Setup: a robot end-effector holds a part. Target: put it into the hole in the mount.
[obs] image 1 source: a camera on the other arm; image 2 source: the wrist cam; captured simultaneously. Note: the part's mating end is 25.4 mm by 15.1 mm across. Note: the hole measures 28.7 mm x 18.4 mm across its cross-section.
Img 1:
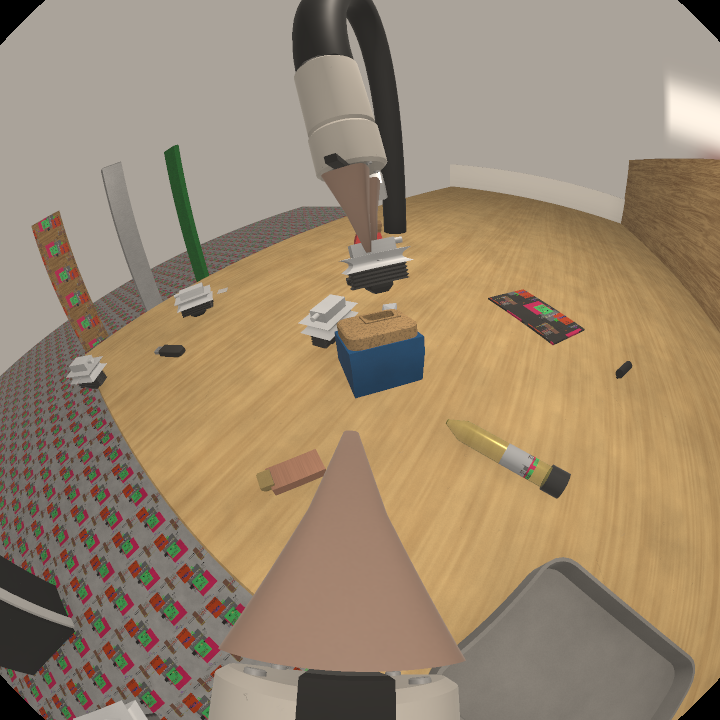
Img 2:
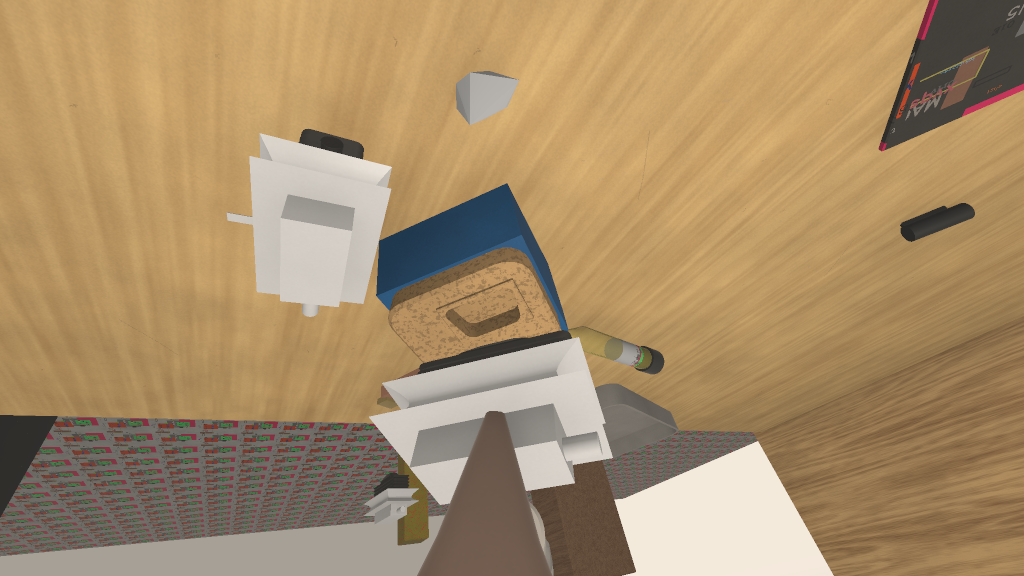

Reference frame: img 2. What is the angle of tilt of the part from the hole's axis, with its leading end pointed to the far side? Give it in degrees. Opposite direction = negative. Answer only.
5
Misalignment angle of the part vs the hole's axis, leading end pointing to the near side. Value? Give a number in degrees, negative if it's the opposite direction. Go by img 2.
-5
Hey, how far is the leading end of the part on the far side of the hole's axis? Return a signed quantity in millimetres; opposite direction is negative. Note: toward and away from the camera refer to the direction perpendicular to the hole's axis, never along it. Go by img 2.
-1.8
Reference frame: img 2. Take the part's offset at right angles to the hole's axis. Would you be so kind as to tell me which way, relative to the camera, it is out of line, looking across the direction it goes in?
Toward the camera
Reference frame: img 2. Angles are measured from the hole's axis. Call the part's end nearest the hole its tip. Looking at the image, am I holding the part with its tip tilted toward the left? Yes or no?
No
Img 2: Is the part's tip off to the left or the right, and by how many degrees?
The right, 6°
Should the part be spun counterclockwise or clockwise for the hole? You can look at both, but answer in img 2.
Counterclockwise
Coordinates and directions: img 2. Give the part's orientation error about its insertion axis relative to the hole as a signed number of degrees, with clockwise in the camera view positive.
5°
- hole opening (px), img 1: (379, 315)
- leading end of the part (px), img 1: (381, 292)
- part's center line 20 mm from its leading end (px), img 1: (376, 269)
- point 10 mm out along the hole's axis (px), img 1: (377, 304)
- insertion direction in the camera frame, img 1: [0.13, 0.89, 0.44]
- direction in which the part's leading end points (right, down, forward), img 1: [0.22, 0.91, 0.34]
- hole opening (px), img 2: (486, 315)
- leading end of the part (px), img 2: (500, 350)
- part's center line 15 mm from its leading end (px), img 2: (498, 383)
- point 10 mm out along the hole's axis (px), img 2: (487, 333)
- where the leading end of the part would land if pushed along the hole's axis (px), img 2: (497, 310)
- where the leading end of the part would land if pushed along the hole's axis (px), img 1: (384, 314)
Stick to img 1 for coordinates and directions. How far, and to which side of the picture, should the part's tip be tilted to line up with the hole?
5° to the left
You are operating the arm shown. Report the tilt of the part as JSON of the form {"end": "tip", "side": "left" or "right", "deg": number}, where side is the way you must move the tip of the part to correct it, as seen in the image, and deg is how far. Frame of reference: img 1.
{"end": "tip", "side": "left", "deg": 5}
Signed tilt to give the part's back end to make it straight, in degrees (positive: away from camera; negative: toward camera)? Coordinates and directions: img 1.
-6°
